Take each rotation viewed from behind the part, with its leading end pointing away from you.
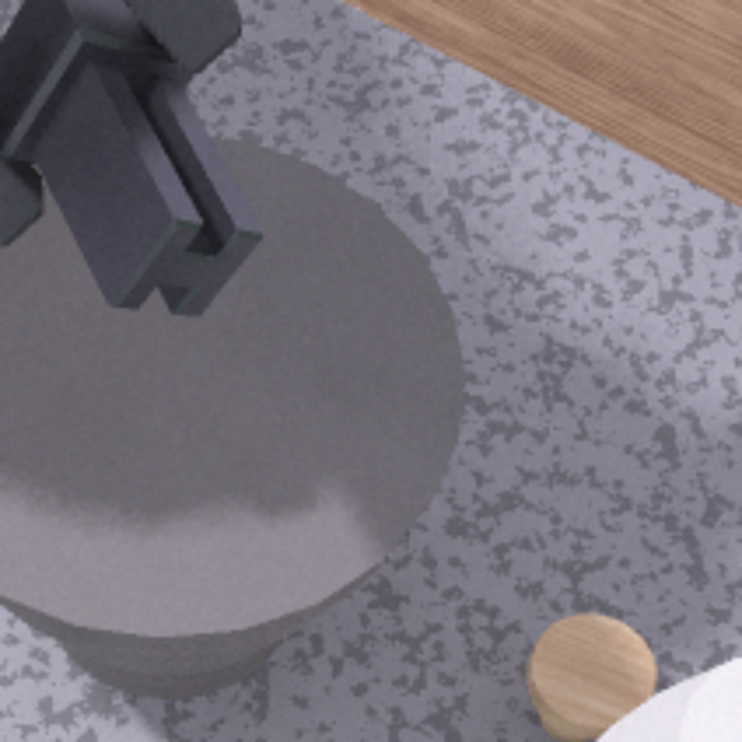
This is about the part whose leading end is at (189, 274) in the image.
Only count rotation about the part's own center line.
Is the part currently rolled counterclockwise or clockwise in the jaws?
clockwise
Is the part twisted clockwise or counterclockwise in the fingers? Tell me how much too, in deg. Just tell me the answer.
clockwise, 19.8°
